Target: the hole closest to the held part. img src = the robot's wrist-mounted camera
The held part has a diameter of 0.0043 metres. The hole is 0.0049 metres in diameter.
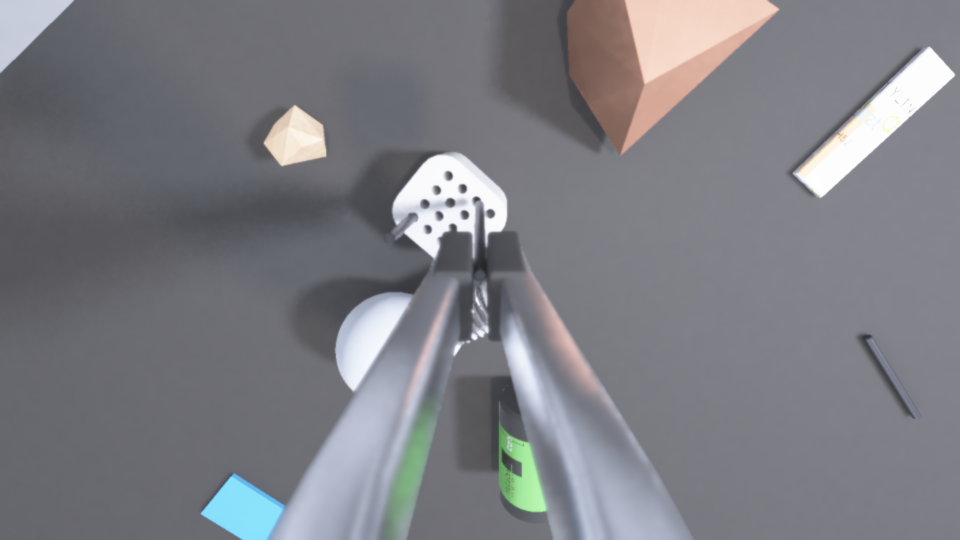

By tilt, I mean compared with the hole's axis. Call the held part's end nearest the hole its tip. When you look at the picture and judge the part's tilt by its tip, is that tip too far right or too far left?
The tip is too far left.
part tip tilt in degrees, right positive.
-4
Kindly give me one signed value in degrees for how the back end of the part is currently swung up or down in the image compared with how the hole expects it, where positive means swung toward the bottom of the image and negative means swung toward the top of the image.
+9°
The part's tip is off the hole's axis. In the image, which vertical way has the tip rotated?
Up
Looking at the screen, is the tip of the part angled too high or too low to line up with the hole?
Too high
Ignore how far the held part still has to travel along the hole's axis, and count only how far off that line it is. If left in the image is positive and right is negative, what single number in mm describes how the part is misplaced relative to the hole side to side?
-2.2 mm
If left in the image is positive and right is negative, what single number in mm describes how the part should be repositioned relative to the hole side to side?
+2.2 mm
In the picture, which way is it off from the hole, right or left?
right
